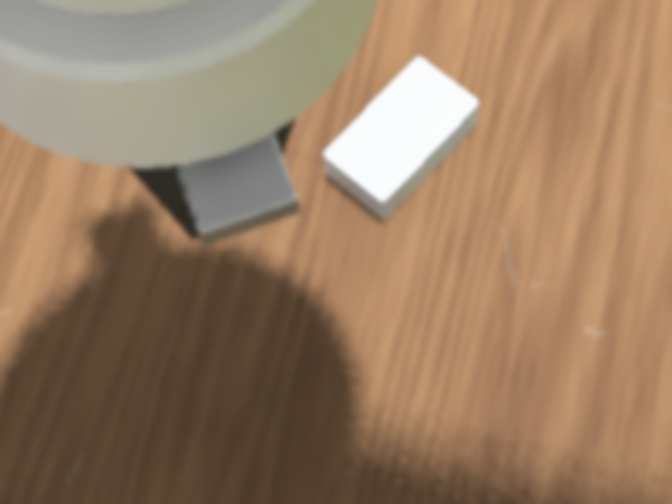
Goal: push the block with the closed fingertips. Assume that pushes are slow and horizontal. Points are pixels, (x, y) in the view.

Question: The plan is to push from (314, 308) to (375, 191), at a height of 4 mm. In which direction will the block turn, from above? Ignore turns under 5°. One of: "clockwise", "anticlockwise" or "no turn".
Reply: no turn
